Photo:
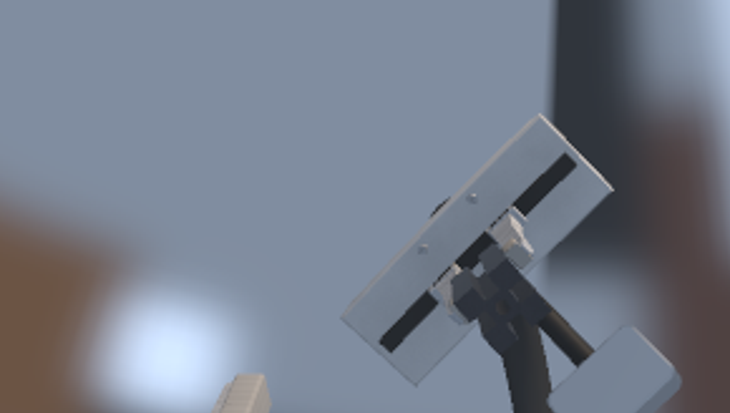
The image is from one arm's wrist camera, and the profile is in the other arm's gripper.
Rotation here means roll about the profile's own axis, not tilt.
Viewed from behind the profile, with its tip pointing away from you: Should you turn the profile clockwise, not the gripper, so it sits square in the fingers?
yes
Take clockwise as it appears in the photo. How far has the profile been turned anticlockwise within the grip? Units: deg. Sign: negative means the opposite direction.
-5
